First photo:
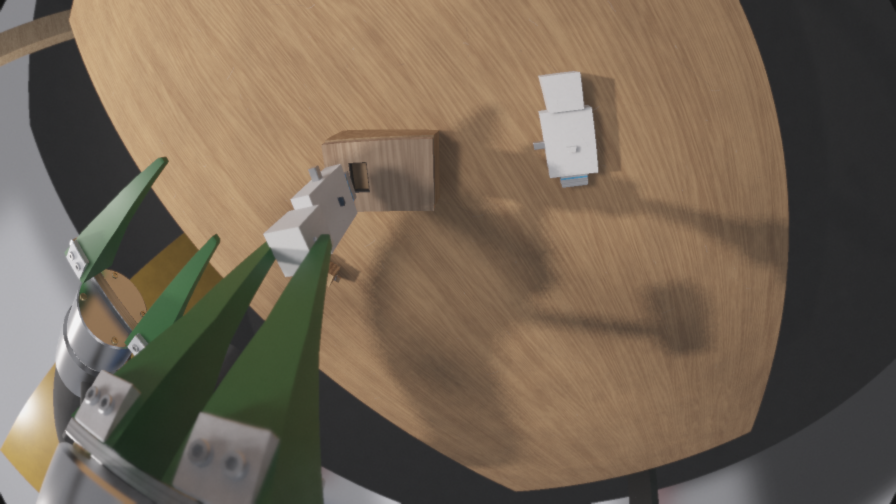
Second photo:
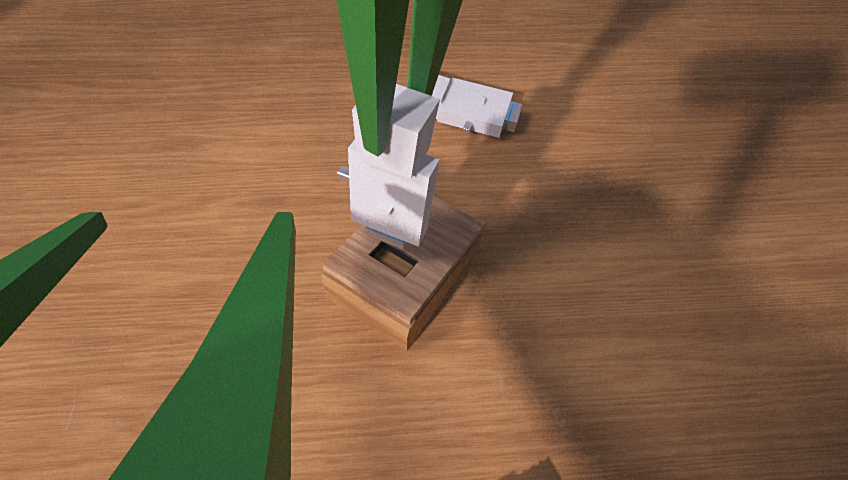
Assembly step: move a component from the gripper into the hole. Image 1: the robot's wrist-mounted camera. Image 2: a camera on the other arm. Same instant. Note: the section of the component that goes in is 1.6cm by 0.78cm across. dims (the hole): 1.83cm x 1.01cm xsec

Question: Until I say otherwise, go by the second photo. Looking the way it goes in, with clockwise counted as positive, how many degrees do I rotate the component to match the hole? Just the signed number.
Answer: +10.5

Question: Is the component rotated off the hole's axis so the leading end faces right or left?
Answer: Right

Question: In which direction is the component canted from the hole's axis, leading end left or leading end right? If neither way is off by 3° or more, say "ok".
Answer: ok

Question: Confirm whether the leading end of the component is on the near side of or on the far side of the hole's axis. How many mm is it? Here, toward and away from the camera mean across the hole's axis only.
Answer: Near side, 1.5 mm

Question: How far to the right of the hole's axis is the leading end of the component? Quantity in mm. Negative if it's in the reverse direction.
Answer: -3.3

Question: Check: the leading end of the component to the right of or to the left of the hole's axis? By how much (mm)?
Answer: Left, 3.3 mm

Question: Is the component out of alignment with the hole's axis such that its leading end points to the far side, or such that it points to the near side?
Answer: Far side

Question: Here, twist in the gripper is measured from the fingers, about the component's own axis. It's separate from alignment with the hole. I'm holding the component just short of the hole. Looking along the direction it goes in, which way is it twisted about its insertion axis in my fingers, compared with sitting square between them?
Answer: Counterclockwise

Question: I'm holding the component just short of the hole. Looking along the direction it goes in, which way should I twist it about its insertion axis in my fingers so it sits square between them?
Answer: Clockwise
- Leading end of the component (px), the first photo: (346,185)
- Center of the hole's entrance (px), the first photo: (359,177)
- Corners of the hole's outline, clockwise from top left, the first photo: (349,163), (365,163), (368,191), (353,192)
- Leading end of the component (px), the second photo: (388,235)
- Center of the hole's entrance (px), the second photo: (393,257)
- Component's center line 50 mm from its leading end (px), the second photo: (394,144)
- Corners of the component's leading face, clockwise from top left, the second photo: (375,222), (409,235), (402,249), (367,235)
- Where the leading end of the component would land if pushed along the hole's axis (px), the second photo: (385,259)
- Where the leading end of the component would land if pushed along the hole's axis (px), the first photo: (354,174)

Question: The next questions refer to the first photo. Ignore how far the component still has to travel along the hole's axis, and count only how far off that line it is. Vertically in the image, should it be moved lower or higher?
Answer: Lower

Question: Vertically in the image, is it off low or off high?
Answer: High
